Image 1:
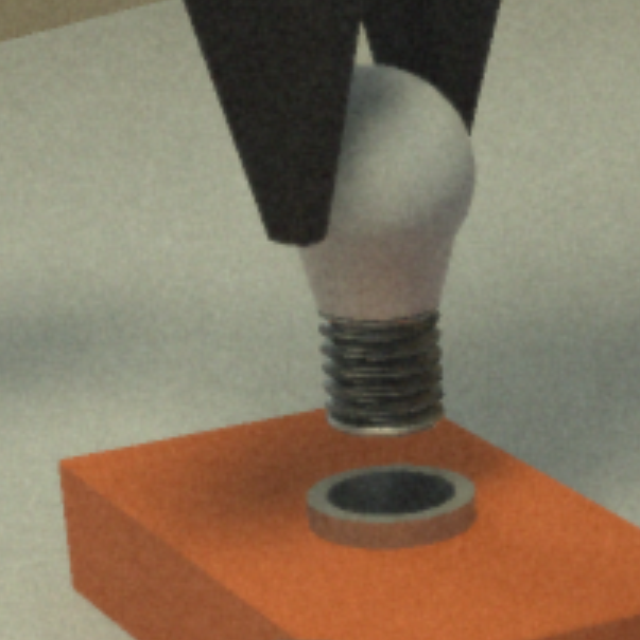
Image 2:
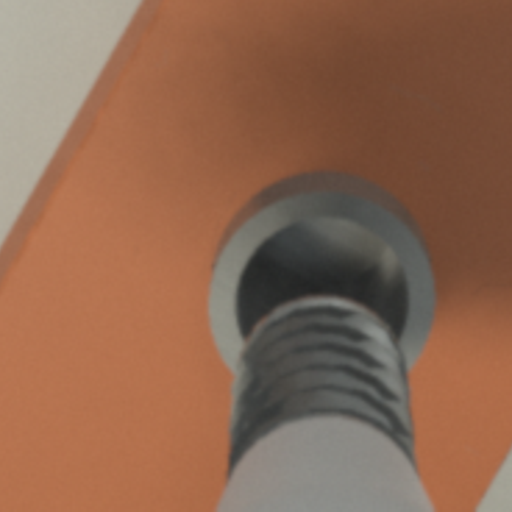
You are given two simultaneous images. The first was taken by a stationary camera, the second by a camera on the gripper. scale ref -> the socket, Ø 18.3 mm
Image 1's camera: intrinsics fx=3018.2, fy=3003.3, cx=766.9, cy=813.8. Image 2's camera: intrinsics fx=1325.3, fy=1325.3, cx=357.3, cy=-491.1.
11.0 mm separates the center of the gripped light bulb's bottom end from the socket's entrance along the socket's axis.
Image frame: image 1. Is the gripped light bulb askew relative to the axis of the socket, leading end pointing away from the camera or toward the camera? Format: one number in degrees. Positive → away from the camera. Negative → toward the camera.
0
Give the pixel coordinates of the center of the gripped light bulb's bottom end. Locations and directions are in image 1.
[385, 419]
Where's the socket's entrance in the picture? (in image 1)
[391, 492]
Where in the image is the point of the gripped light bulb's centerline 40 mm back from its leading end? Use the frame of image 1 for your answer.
[368, 134]
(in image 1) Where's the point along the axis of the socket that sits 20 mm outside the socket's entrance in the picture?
[382, 356]
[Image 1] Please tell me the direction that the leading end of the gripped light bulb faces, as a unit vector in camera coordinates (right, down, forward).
[0.00, 0.90, 0.45]
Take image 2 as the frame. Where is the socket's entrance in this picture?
[322, 303]
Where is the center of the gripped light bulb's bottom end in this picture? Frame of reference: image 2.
[320, 375]
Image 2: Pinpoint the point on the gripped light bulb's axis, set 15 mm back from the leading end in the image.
[322, 497]
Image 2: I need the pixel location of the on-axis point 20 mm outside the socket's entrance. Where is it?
[325, 443]
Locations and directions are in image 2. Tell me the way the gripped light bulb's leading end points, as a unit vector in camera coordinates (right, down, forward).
[-0.04, -0.04, 1.00]
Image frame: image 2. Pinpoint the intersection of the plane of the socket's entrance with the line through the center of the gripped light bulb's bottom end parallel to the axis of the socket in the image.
[319, 303]
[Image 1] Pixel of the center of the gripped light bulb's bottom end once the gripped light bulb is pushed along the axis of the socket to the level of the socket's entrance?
[390, 493]
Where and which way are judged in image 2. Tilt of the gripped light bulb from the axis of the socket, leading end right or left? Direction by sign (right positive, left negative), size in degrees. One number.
0
